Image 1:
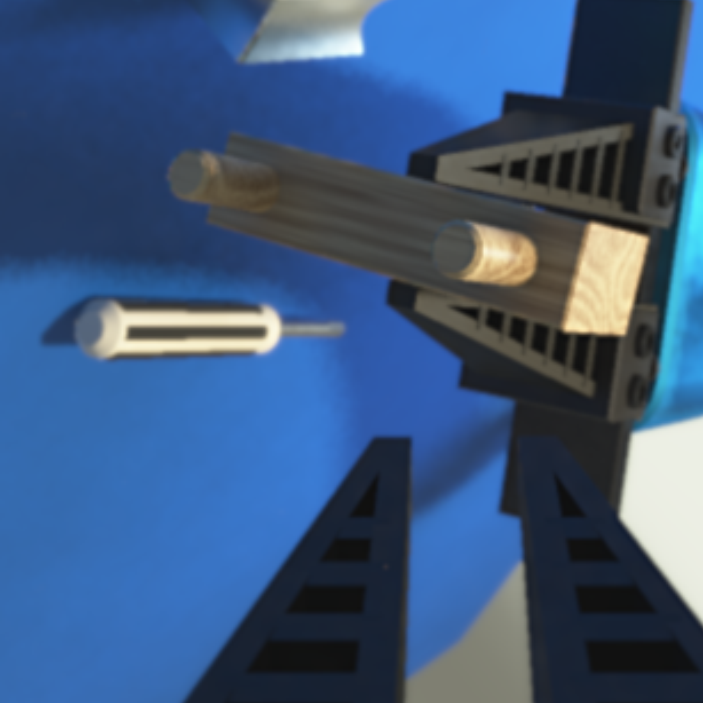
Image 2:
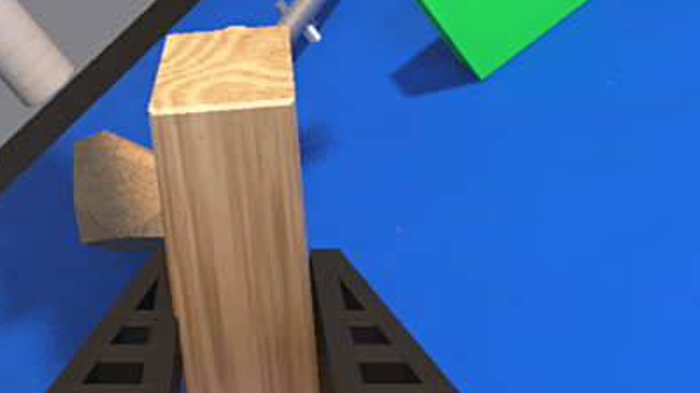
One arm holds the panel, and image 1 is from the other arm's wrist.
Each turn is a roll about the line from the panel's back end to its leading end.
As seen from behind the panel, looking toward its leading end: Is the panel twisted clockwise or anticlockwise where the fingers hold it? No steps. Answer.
Anticlockwise
